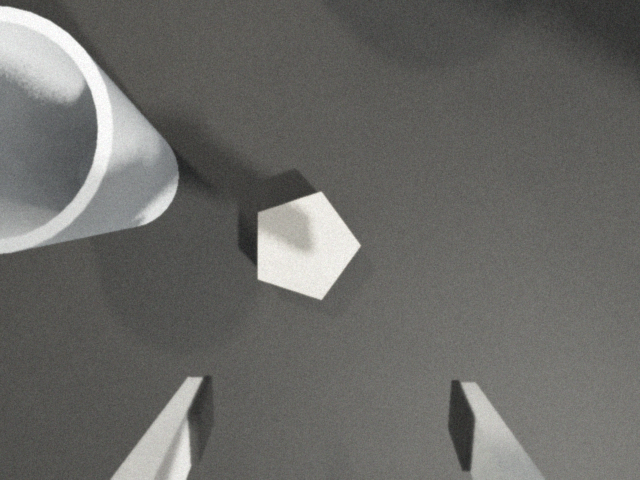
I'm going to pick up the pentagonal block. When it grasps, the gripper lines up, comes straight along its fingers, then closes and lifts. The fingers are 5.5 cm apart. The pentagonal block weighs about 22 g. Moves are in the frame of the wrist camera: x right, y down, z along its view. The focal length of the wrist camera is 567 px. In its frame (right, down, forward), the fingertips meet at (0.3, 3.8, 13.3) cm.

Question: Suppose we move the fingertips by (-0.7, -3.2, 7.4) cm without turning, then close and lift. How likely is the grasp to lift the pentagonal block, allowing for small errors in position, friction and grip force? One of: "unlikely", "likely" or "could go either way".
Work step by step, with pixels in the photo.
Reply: Open fingertips: (231, 255) and (382, 257)
Their height above the table: 2.9 cm
Way in: clear.
Between the pads: nothing. They close 0.5 cm short of it.
Answer: unlikely
